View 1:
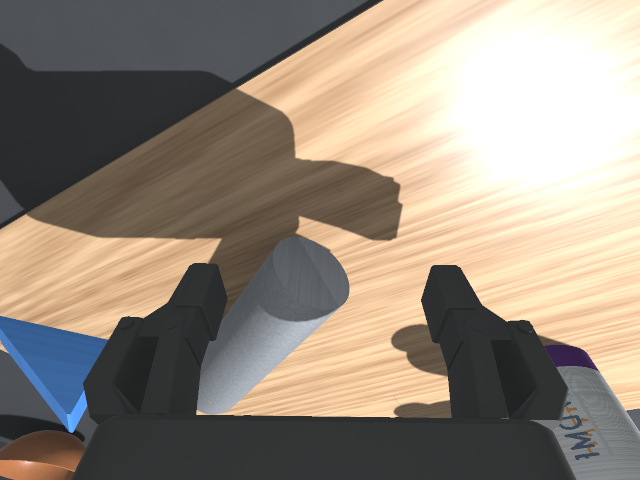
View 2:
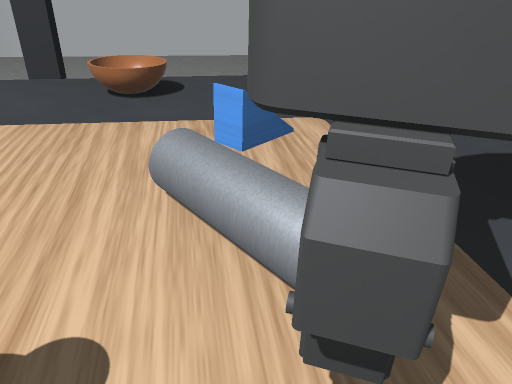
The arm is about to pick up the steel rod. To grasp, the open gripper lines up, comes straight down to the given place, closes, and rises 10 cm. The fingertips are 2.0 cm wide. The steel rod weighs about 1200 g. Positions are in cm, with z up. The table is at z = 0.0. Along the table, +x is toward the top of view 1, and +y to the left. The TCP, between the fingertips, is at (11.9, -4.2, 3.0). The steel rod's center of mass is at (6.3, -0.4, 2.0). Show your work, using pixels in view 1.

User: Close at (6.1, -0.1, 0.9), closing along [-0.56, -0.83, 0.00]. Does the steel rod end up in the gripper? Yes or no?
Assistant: Open fingertips: (181, 295) and (312, 345)
Their height above the table: 0.9 cm
Way in: clear.
The fingers overlap it by 3.0 cm from their tips.
Width at the pads: 3.9 cm
Once gripped, the pads press on it head-on.
Weight: about 1200 g
Center of mass: (254, 337), 0.3 cm horizontally from the middle of where it's gripped
The pads can hold that.
Answer: Yes
